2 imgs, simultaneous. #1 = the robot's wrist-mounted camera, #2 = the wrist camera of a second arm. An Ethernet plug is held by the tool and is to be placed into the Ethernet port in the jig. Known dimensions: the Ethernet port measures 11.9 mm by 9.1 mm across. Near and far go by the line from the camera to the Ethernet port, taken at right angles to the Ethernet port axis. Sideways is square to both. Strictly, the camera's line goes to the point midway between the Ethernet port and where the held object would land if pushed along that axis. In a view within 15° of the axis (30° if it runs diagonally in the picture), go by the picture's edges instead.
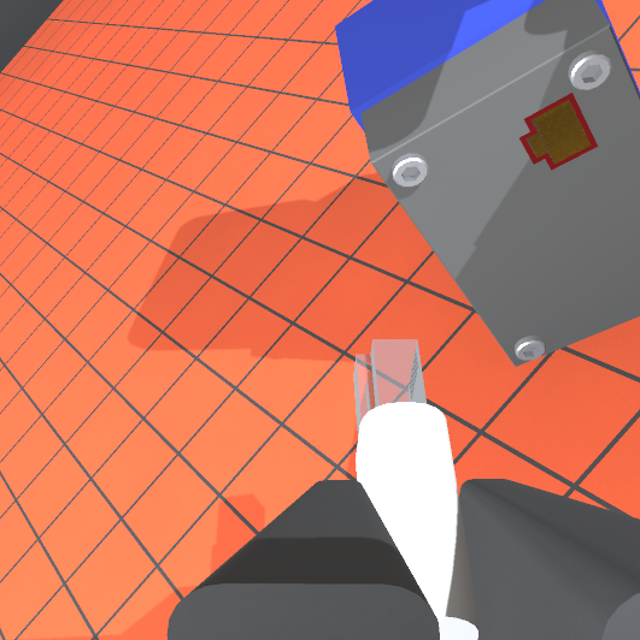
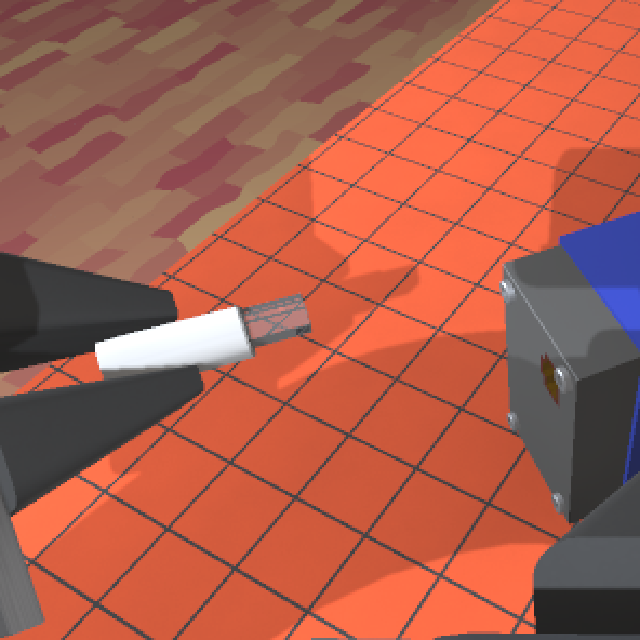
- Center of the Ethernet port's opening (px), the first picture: (561, 132)
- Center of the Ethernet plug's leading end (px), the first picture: (390, 364)
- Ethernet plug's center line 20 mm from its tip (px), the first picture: (402, 467)
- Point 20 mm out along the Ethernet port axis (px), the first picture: (591, 196)
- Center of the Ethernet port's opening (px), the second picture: (551, 379)
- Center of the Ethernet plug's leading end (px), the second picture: (307, 315)
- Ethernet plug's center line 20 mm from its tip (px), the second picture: (227, 337)
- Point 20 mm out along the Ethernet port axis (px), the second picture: (482, 405)
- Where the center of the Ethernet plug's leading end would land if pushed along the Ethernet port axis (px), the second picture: (497, 255)
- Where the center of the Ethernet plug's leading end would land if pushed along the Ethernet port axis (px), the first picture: (356, 168)
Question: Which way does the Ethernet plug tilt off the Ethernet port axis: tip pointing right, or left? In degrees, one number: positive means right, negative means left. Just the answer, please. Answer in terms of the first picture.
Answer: 2
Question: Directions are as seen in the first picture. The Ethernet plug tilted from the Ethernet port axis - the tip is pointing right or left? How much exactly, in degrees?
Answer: 2 deg right
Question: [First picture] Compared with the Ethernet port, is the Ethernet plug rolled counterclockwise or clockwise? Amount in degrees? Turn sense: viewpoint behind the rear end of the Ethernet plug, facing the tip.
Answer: 34 deg clockwise
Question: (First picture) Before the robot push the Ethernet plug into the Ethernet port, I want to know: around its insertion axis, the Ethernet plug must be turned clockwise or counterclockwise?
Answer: Counterclockwise
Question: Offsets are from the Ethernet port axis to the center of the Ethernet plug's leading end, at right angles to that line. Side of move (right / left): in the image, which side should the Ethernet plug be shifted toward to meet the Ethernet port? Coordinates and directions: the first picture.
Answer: Right
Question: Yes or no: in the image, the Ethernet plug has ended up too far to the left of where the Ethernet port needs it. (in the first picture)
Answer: Yes
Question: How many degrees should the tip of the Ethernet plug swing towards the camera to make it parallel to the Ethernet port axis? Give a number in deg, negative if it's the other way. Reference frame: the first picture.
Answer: 1
